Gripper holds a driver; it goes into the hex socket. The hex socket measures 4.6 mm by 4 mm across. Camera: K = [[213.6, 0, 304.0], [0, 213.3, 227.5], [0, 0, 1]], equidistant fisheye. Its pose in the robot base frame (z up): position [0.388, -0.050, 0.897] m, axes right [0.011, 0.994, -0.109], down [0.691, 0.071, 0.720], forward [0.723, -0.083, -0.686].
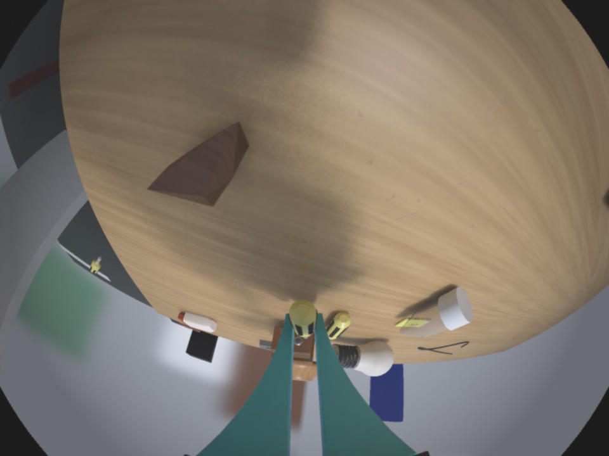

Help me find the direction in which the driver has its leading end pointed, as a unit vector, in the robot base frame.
[0.99, 0.00, -0.11]

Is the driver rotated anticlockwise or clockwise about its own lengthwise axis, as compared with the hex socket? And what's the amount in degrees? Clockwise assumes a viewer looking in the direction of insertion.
Can't tell exactly from this view: probably between 36.0° clockwise and 19.0° anticlockwise. I'd look again from closer, or from another side.

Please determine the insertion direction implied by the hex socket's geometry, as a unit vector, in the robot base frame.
[1.00, 0.00, 0.00]

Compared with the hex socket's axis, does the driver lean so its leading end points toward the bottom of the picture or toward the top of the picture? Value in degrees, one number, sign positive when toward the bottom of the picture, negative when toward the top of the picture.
-6.1

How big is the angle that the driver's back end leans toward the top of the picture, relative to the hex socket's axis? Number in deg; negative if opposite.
-6.1

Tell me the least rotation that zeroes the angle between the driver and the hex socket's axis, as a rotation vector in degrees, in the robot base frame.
[0, -6, 0]

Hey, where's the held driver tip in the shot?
[305, 336]

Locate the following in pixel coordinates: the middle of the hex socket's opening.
[297, 340]

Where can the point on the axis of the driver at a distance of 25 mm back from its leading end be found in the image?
[305, 331]

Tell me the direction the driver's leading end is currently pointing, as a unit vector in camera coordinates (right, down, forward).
[0.02, 0.61, 0.79]

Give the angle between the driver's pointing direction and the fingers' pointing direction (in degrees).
55.2°

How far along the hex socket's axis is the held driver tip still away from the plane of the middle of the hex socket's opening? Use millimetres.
Unclear from nearly end-on: roughly 0 to 11 mm. A side view would settle it.

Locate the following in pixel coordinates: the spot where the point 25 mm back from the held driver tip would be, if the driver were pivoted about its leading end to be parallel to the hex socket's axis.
[305, 328]
